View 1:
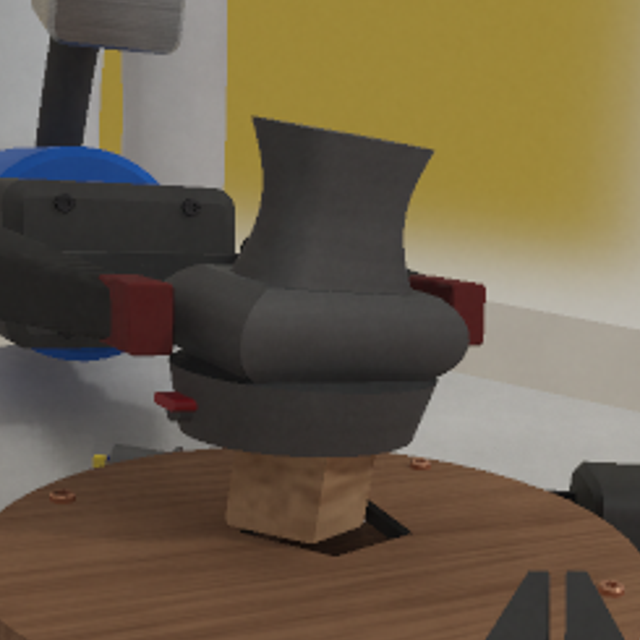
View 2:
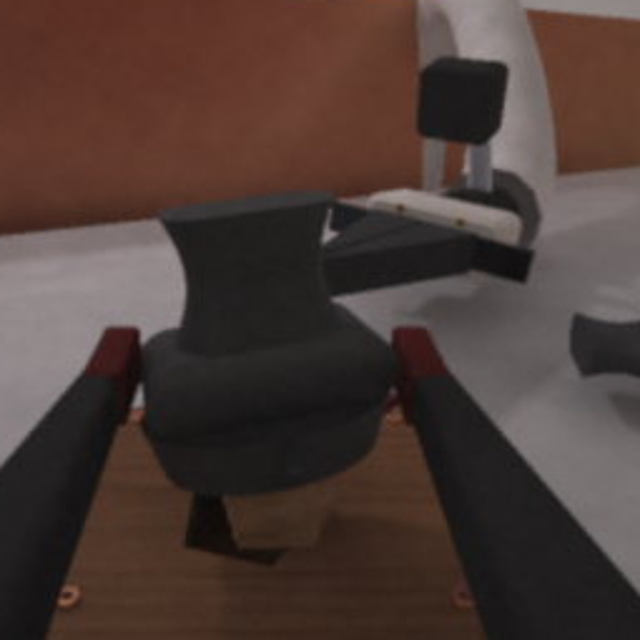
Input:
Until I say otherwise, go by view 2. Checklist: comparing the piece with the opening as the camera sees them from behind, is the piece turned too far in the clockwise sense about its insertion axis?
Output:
No

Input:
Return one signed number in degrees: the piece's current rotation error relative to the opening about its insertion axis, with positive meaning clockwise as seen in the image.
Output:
-14

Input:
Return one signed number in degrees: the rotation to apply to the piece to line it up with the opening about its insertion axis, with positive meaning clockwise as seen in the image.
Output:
14

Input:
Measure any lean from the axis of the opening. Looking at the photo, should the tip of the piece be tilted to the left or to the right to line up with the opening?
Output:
To the left.

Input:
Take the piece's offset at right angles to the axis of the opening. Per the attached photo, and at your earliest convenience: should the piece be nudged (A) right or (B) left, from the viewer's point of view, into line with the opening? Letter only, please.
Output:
B

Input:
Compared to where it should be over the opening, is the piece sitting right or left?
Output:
right
